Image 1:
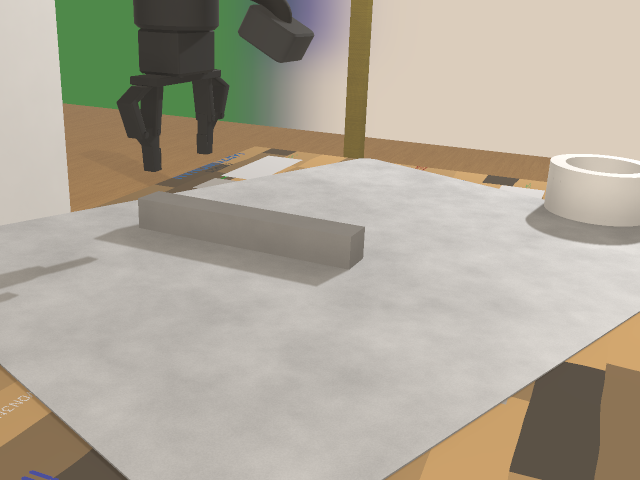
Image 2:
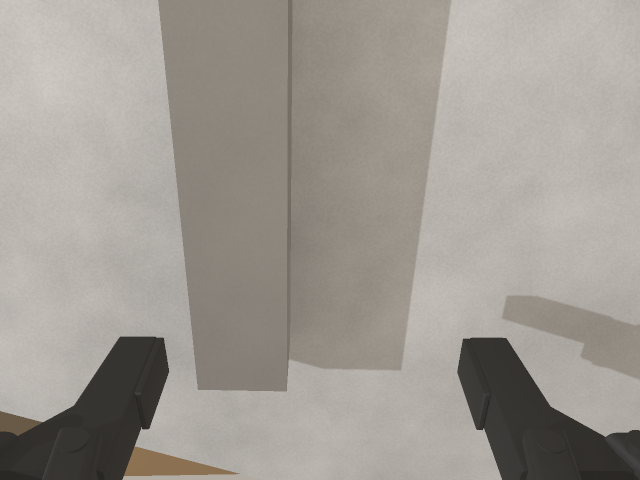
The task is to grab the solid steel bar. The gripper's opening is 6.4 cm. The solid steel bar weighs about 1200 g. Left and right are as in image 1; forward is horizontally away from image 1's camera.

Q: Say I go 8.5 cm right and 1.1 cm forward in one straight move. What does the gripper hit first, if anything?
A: Nothing
